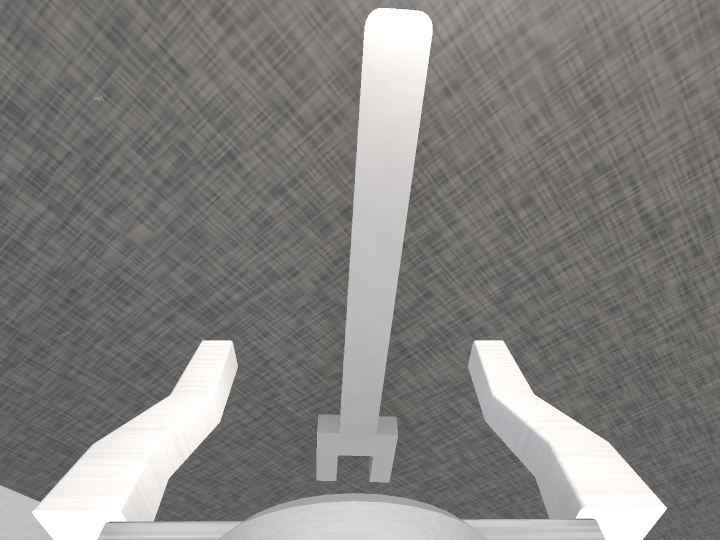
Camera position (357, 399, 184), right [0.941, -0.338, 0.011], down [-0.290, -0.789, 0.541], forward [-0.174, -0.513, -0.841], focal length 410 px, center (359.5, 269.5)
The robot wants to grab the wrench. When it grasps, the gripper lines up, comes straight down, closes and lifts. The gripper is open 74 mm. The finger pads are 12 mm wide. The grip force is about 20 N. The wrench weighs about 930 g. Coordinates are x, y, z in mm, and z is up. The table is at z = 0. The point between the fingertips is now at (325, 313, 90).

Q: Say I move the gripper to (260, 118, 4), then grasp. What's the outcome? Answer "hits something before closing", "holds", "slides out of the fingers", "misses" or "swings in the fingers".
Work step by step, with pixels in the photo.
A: Open fingertips: (313, 469) and (410, 469)
Their height above the table: 4 mm
Way in: clear.
The fingers overlap it by 11 mm from their tips.
Width at the pads: 53 mm
Once gripped, the pads press on it head-on.
Weight: about 930 g
Center of mass: (366, 339), 133 mm horizontally from the middle of where it's gripped
That's more twist than the pads can resist.
Answer: swings in the fingers
